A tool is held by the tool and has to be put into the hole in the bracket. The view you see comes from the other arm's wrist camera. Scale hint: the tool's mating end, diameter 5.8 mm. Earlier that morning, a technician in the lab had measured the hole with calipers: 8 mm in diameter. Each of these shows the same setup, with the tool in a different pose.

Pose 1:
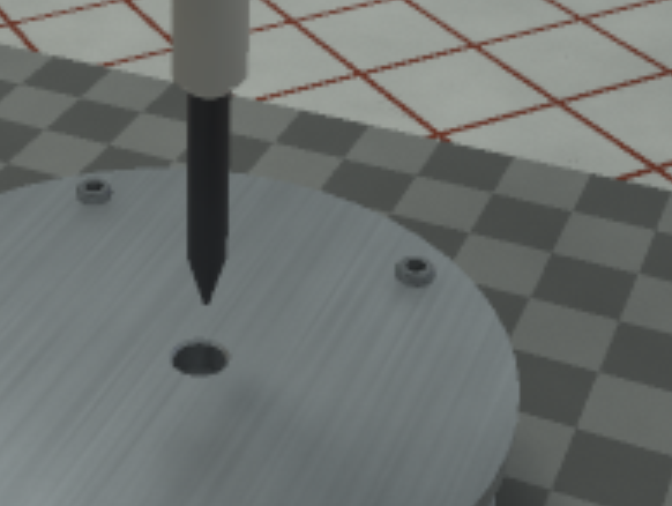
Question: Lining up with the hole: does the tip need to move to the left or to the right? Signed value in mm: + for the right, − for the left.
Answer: -0.9
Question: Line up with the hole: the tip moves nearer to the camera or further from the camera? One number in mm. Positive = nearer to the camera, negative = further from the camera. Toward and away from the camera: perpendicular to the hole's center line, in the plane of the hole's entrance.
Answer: -1.0
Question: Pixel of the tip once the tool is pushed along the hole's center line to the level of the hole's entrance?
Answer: (205, 361)

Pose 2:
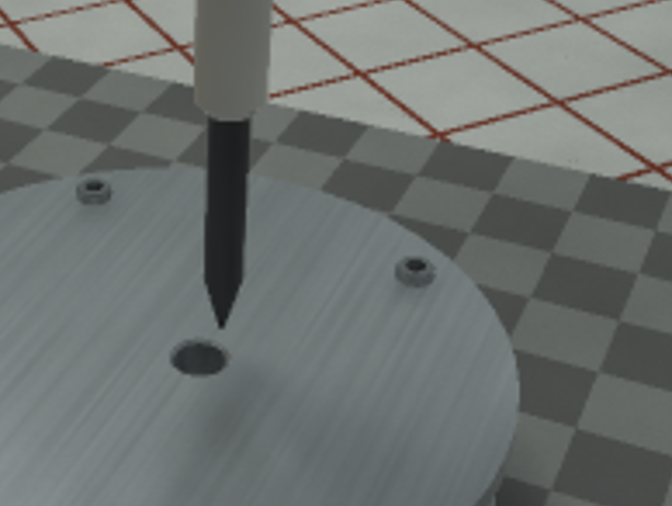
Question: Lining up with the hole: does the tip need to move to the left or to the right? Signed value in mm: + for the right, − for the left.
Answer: -3.2
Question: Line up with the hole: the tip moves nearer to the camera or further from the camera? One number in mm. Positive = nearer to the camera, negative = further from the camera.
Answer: 0.4
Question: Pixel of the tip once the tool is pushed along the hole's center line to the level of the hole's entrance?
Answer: (220, 355)

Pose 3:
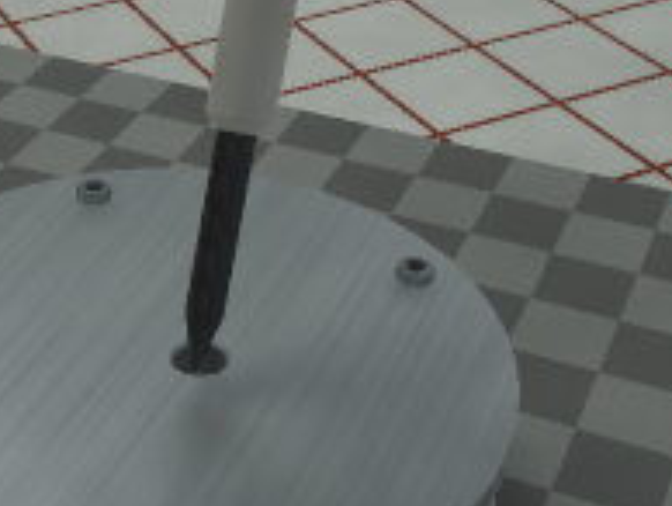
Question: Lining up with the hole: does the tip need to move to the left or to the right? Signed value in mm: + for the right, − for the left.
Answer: 0.9
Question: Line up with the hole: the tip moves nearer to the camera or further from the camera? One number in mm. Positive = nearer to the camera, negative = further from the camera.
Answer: -6.8
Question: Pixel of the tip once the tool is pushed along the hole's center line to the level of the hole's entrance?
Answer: (193, 385)
